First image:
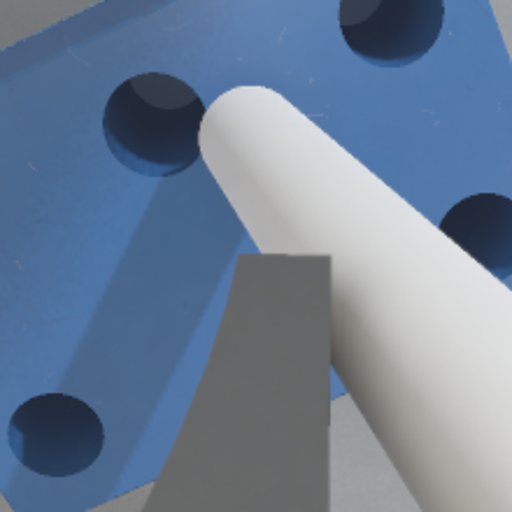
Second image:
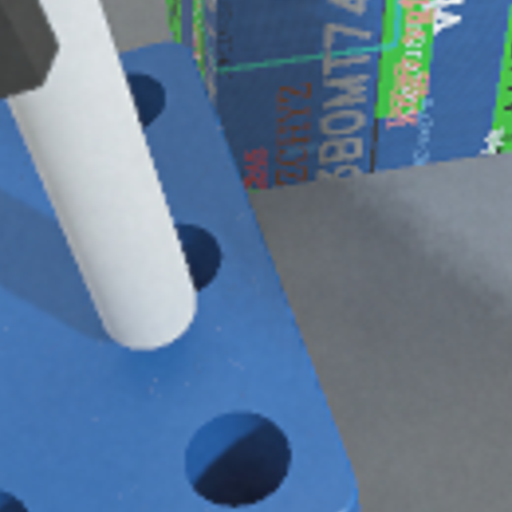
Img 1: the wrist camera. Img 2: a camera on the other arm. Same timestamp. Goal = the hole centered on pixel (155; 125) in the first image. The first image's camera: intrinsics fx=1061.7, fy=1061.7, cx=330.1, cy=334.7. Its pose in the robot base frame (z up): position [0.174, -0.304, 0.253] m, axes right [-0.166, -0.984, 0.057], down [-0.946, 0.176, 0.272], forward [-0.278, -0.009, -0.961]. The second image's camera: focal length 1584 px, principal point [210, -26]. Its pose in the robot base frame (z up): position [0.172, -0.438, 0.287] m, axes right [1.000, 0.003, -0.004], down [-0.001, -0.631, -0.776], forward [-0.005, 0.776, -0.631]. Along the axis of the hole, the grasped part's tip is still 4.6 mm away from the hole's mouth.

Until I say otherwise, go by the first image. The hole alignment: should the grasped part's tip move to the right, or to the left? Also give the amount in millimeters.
11.9 mm left

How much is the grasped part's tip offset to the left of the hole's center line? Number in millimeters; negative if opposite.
-11.9

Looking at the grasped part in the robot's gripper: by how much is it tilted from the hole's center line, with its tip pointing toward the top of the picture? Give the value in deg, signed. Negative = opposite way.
0

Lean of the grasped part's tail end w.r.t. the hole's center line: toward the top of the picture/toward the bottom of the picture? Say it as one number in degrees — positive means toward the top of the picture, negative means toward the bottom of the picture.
0

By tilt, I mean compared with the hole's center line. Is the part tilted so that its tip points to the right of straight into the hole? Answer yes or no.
no

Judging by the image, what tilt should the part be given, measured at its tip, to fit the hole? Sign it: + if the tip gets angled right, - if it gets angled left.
8°
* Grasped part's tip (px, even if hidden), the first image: [248, 136]
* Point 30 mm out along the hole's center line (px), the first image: [144, 183]
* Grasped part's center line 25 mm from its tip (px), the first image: [291, 185]
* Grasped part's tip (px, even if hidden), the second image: [149, 308]
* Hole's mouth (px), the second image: [174, 260]
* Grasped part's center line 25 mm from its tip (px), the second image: [112, 210]
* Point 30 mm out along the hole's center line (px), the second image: [141, 115]
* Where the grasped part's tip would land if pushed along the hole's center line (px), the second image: [154, 329]
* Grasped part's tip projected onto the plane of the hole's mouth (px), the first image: [247, 128]
